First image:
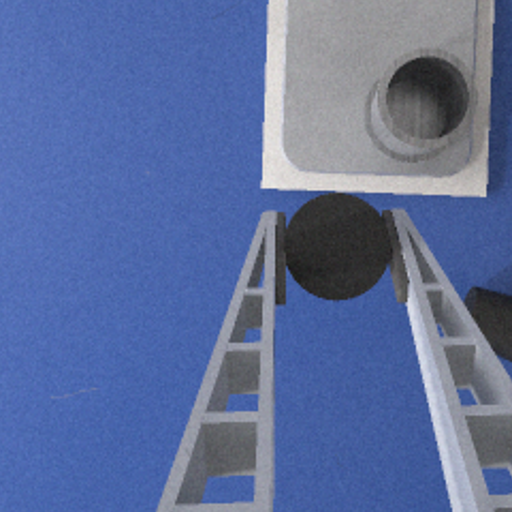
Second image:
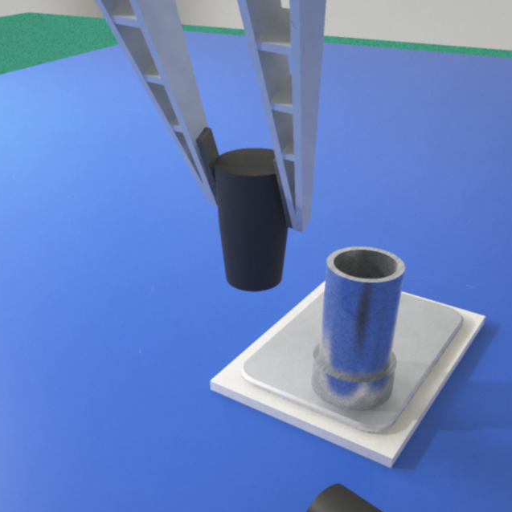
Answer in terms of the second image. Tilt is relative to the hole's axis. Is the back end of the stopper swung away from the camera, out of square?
No

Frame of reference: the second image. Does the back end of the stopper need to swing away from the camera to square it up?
Yes

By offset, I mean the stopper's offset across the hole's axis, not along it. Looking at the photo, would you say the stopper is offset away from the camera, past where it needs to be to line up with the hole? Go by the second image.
No

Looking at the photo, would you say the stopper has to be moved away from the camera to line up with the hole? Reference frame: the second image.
Yes

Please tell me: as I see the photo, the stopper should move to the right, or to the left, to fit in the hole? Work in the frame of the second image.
To the right

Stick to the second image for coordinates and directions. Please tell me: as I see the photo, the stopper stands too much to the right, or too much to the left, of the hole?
Too much to the left

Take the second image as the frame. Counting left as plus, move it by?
-32.3 mm
